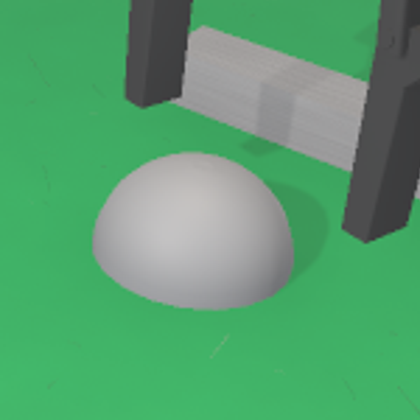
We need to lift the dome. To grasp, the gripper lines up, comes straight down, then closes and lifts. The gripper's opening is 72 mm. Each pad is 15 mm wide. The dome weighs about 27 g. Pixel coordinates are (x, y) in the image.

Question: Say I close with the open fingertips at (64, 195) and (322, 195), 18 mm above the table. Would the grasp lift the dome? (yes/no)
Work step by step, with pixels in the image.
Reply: Way in: clear.
The fingers overlap it by 10 mm from their tips.
They meet a corner or a slope.
That's too steep for friction to hold.
Answer: no
